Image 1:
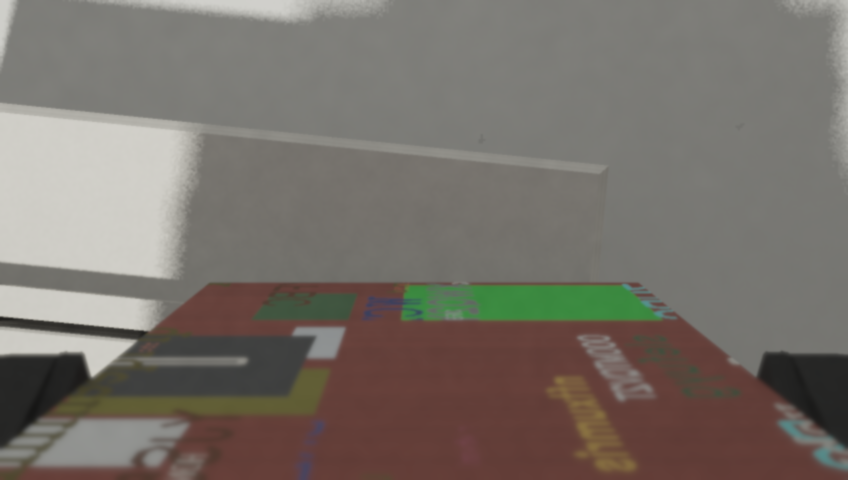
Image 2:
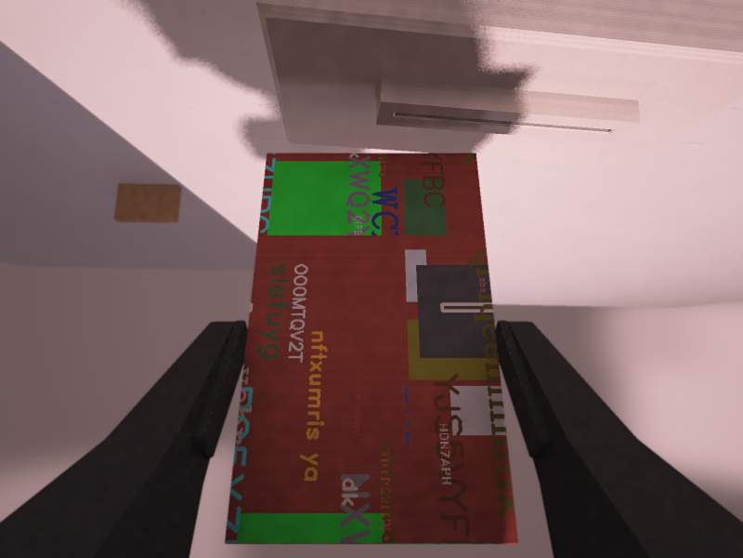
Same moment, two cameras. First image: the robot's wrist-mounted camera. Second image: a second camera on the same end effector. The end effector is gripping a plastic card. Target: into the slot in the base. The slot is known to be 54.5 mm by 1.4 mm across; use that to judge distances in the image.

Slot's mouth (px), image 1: x=172, y=338
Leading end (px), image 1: x=424, y=285
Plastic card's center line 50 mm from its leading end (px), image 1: x=424, y=394
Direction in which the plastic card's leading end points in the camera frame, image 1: [0.00, -0.13, 0.99]
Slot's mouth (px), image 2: x=506, y=123
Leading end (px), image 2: x=371, y=153
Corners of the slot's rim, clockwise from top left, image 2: x=399, y=113, x=609, y=130, x=605, y=133, x=398, y=117
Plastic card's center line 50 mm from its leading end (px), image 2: x=371, y=347
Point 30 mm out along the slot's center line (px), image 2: x=510, y=244
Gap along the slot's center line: 5.0 mm
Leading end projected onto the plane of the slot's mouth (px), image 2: x=371, y=135
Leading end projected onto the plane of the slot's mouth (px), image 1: x=423, y=285
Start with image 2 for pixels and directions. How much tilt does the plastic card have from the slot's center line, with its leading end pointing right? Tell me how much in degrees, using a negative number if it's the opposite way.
-3
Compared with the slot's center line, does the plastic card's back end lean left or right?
Right
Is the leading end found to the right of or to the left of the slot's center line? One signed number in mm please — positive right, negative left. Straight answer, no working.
-33.3
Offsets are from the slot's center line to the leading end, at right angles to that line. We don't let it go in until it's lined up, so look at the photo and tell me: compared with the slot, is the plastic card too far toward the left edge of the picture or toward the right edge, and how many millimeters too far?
Toward the left edge, 33.3 mm
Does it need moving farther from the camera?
No.
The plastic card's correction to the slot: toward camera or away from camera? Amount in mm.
Toward camera, 1.3 mm.
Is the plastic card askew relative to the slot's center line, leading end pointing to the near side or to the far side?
Far side
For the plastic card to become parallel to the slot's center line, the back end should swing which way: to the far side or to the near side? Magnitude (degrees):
Far side, 10°
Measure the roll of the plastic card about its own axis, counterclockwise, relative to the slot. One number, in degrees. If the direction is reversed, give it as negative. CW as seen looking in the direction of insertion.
6
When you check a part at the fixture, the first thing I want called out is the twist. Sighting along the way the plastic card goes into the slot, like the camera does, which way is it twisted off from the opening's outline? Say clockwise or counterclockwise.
counterclockwise
